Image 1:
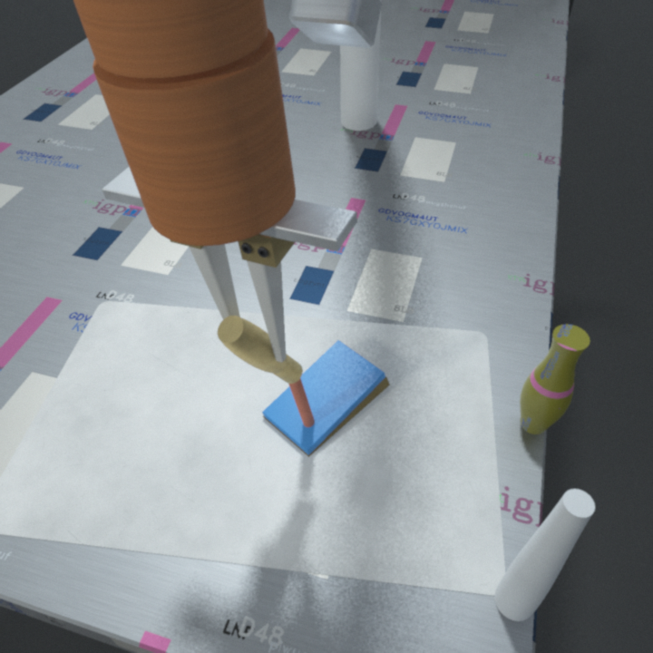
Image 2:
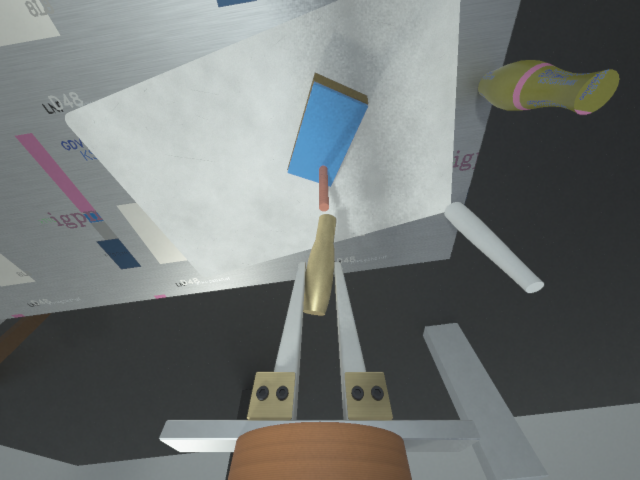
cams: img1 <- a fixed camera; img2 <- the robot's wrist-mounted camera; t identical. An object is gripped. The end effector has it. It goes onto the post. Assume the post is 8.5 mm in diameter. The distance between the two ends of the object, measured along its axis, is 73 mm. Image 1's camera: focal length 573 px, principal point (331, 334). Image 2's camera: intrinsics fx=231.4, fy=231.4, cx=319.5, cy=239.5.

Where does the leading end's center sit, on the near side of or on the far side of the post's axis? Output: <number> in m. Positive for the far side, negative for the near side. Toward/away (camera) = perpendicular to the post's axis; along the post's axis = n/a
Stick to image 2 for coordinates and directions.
0.0028

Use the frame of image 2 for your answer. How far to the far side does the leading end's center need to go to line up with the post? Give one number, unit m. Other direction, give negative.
-0.0028

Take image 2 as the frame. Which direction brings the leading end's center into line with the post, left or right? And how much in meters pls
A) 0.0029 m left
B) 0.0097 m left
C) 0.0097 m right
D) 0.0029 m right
A

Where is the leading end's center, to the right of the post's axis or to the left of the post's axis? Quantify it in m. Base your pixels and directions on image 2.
0.0029 m right

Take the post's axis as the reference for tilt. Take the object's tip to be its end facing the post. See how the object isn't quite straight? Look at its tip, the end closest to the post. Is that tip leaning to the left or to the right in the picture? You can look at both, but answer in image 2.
Right

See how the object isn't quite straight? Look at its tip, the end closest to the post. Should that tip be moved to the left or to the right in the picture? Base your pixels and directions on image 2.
Left

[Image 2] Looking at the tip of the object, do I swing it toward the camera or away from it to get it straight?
Away

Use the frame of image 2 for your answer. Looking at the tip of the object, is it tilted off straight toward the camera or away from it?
Toward
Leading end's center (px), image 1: (292, 372)
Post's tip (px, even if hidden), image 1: (293, 377)
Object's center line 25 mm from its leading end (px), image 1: (273, 359)
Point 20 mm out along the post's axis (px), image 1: (287, 359)
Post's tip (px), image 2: (324, 207)
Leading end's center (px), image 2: (327, 218)
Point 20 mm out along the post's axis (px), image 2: (324, 223)
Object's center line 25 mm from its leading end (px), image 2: (323, 246)
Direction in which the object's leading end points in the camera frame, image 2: [0.14, -0.88, 0.45]
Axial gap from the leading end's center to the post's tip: 0.0110 m
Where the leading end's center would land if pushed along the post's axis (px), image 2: (327, 210)
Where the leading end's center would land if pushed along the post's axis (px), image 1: (295, 381)

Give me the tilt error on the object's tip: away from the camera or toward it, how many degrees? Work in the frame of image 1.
Away from the camera, 8°
